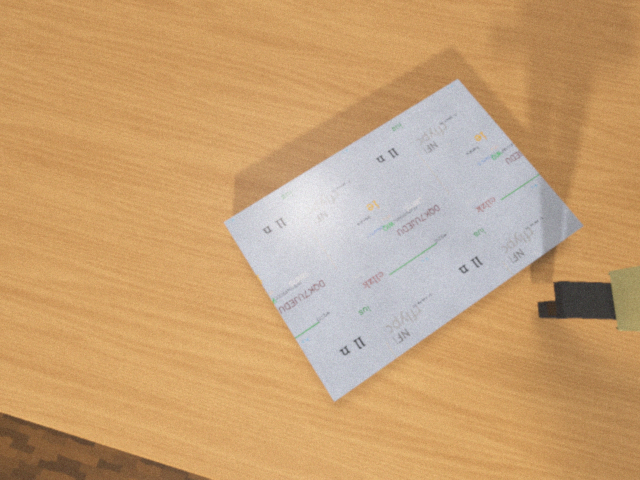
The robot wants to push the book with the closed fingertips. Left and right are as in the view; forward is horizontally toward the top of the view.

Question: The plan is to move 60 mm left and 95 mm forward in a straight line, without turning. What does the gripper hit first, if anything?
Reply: The book
